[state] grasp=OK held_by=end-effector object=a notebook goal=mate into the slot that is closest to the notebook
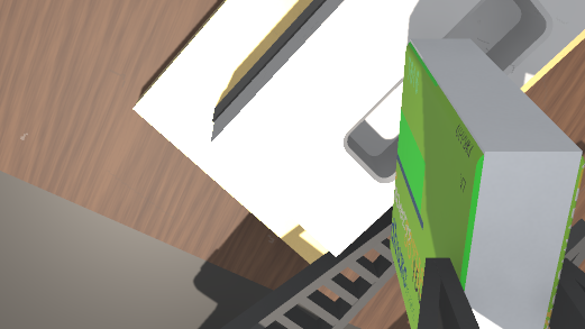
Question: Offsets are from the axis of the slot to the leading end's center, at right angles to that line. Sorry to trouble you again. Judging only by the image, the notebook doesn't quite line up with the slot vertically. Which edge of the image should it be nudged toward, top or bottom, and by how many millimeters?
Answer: Top, 15 mm
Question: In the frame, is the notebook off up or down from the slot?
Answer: down
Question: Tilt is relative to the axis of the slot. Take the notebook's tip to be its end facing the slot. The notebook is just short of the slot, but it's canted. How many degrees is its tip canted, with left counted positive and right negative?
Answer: -2°
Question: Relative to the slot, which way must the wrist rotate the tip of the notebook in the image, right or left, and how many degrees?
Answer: Left, 2 degrees
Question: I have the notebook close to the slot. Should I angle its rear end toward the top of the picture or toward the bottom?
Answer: Top
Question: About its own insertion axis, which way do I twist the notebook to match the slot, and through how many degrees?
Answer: Clockwise, through 44 degrees.
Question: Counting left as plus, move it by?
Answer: -7 mm
